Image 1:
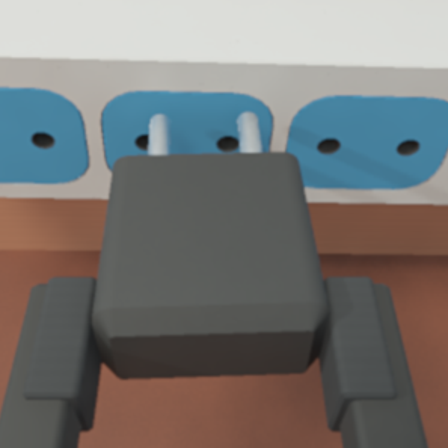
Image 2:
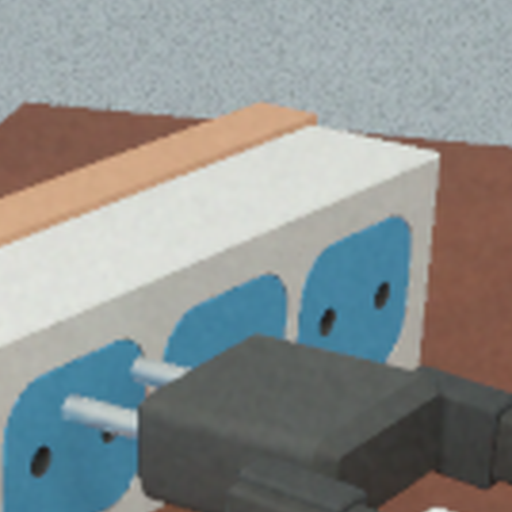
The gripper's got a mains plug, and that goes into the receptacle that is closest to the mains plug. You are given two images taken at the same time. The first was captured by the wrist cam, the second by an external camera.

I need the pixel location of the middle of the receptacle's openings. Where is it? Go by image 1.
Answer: [187, 143]

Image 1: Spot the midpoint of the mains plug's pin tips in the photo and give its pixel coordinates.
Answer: [204, 119]

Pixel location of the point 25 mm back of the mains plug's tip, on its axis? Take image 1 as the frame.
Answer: [207, 206]

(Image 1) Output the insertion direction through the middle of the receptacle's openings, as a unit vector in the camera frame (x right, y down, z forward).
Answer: [-0.02, -0.67, 0.74]

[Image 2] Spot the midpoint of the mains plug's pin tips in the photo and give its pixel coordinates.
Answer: [102, 387]

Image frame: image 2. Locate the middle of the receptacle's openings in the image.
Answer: [76, 444]

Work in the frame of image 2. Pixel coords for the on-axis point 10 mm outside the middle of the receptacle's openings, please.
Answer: [124, 460]

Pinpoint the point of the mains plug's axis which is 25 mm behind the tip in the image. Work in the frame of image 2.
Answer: [228, 421]

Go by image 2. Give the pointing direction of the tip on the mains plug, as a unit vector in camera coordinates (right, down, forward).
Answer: [-0.73, -0.26, 0.63]

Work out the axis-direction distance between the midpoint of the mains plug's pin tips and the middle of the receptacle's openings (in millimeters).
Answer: 2.4 mm

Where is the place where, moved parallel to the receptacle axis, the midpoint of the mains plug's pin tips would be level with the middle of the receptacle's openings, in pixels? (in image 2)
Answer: [91, 384]

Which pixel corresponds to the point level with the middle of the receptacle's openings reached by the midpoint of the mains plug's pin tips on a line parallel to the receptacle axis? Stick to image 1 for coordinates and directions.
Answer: [204, 112]

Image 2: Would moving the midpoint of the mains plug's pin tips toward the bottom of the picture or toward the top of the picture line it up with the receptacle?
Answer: Down

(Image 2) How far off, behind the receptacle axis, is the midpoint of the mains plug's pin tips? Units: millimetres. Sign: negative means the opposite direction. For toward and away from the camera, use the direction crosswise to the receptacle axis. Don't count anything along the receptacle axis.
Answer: -1.5

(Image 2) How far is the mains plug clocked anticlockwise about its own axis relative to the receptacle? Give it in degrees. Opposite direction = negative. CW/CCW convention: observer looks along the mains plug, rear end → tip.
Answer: 2

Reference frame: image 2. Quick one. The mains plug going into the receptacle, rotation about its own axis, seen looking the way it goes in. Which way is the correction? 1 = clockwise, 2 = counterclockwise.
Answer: 1

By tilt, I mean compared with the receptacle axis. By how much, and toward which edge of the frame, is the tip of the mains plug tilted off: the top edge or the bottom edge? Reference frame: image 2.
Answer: 2° toward the bottom edge

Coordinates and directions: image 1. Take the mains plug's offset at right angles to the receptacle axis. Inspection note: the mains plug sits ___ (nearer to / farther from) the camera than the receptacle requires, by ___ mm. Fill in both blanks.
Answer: Nearer to, 9.8 mm
